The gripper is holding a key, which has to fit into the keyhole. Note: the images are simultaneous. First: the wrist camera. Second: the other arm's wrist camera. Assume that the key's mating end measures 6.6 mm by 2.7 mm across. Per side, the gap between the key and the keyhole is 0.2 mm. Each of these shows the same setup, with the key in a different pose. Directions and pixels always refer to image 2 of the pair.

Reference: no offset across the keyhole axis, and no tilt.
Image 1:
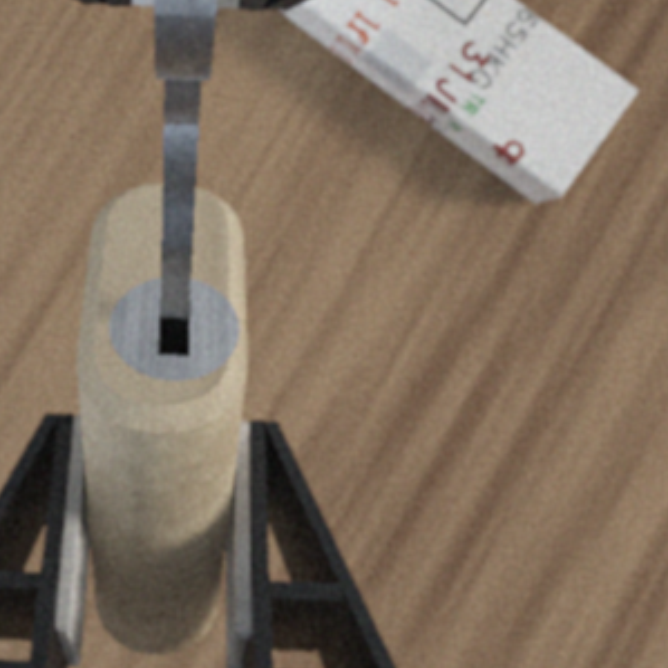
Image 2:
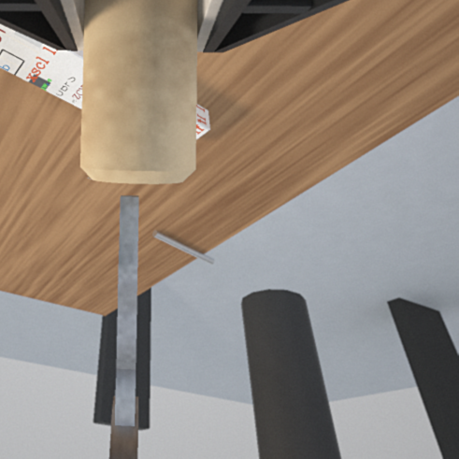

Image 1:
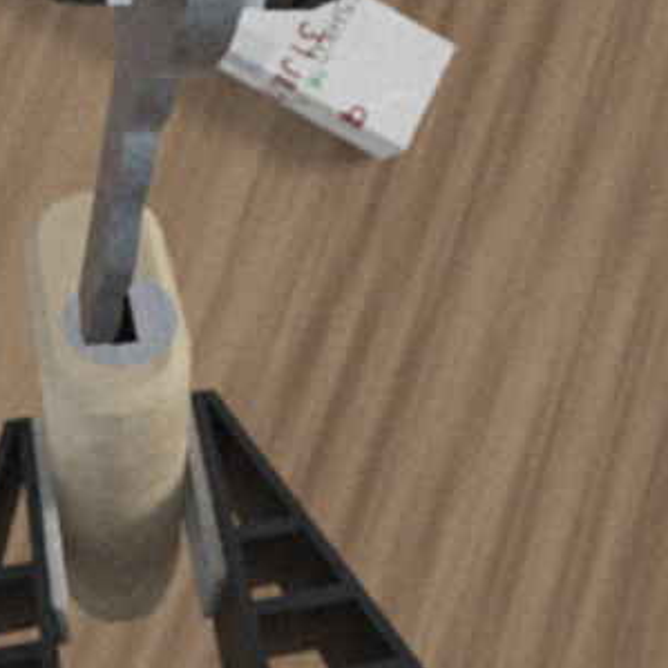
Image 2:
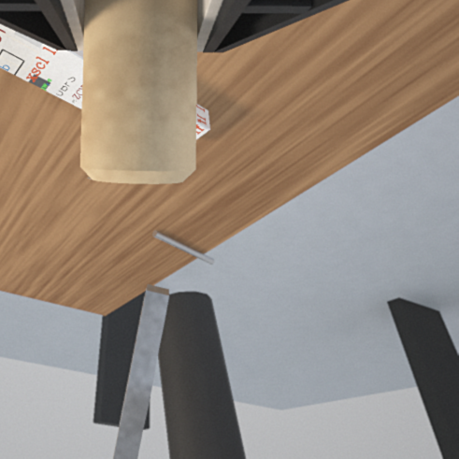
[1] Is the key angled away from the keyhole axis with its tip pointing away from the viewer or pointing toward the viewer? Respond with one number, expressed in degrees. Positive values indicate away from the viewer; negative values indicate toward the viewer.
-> -4
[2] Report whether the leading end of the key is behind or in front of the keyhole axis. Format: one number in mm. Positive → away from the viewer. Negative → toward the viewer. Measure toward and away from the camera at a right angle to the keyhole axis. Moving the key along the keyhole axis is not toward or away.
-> -11.3
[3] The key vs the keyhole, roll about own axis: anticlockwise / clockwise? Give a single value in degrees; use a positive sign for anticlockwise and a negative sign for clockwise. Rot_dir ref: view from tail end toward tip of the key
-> 4
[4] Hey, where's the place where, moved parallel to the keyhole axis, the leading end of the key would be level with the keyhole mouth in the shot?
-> [159, 186]

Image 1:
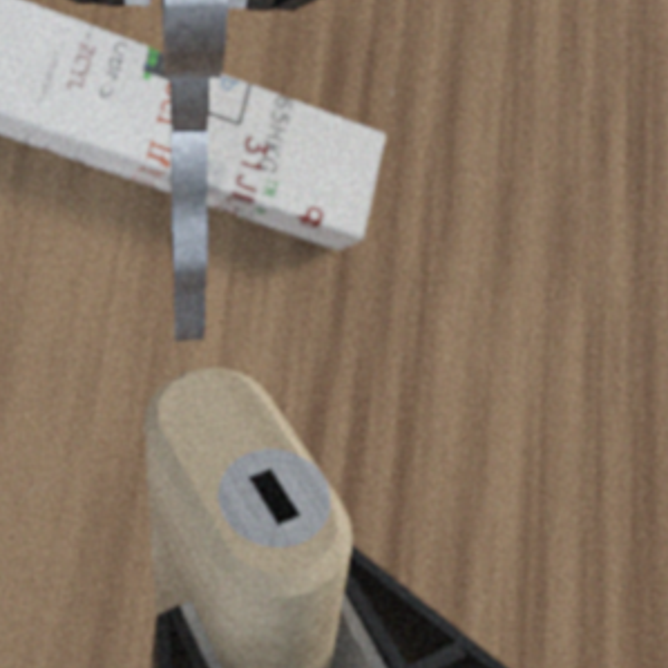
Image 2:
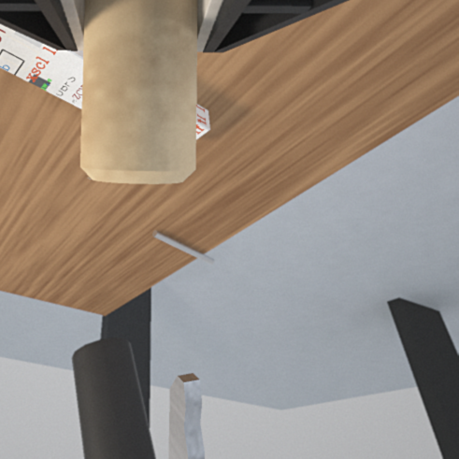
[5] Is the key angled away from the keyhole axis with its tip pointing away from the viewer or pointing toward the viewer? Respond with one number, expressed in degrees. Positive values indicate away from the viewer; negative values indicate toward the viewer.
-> 0
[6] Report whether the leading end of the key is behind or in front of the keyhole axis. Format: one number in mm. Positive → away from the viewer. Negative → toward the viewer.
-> 2.6
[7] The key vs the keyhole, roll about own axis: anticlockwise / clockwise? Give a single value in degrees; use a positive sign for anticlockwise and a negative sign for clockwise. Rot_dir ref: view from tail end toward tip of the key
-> -23
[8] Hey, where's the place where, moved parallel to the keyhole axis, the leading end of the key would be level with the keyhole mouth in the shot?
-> [191, 178]

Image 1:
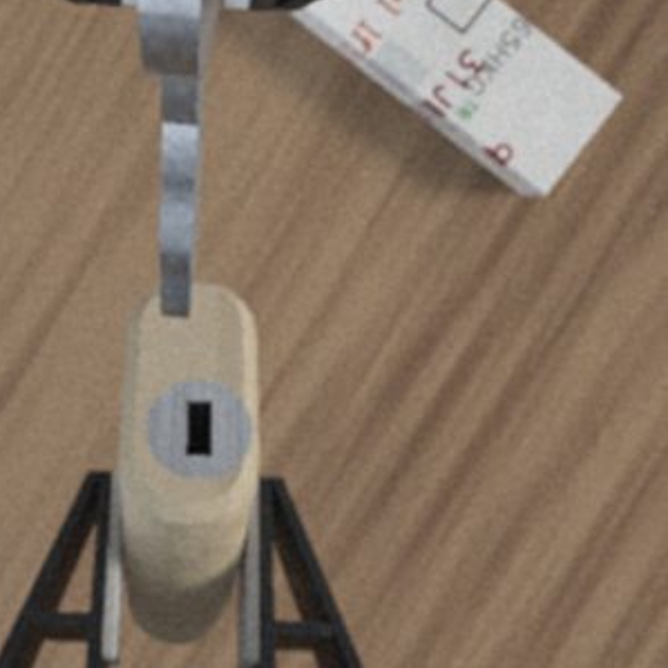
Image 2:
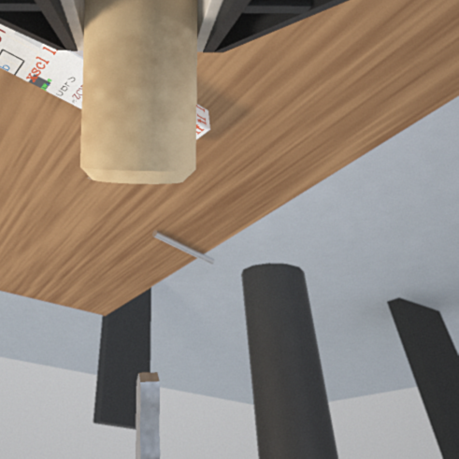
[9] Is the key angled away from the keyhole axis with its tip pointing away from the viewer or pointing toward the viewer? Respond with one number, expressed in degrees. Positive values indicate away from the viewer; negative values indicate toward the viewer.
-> -7
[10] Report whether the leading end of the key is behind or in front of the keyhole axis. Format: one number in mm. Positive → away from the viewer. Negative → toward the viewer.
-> -1.1
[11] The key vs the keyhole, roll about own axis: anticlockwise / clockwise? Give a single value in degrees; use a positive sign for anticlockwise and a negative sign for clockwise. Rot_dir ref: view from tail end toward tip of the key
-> -6
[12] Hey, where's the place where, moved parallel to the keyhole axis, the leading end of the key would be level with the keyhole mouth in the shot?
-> [152, 179]
